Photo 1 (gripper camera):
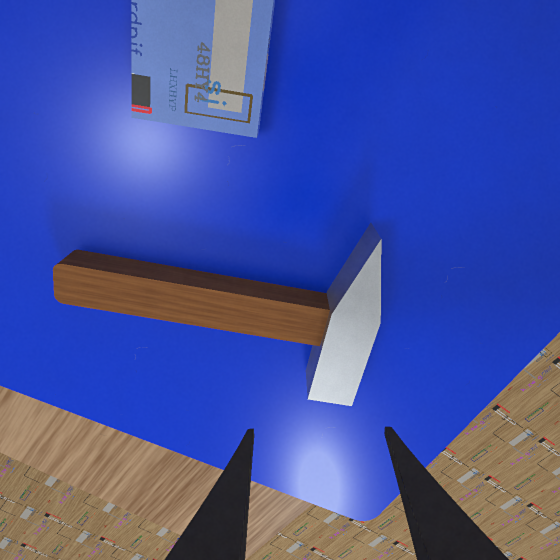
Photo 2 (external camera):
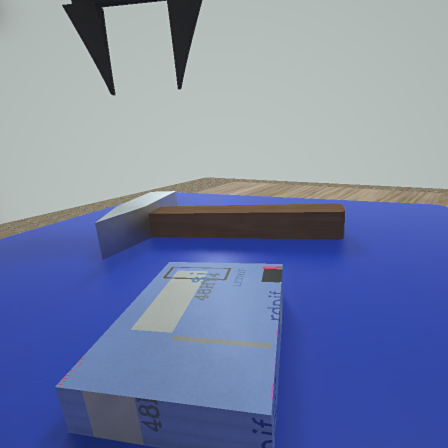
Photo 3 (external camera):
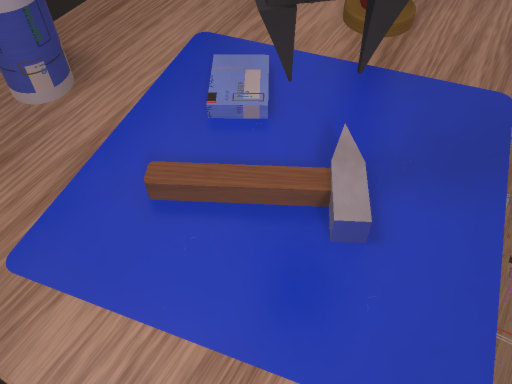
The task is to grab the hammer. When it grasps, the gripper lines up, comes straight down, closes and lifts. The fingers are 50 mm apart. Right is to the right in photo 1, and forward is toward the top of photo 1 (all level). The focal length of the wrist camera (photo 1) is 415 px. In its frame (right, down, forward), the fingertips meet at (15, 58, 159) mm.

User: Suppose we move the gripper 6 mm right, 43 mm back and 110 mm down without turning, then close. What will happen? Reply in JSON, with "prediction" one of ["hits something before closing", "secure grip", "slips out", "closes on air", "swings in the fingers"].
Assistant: {"prediction": "hits something before closing"}

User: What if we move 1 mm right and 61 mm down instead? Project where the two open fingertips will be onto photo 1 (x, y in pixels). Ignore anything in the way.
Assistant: (264, 342) and (361, 340)

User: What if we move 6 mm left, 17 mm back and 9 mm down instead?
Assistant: (241, 447) and (360, 445)

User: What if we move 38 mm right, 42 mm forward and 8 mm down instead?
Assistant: (359, 327) and (500, 324)

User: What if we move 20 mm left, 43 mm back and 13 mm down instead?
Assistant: (214, 479) and (323, 477)

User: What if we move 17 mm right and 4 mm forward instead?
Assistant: (299, 424) and (431, 422)

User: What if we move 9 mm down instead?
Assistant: (255, 415) and (379, 412)

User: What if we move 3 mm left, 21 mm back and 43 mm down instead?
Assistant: (254, 397) and (354, 396)

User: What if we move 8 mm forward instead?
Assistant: (253, 416) and (386, 414)
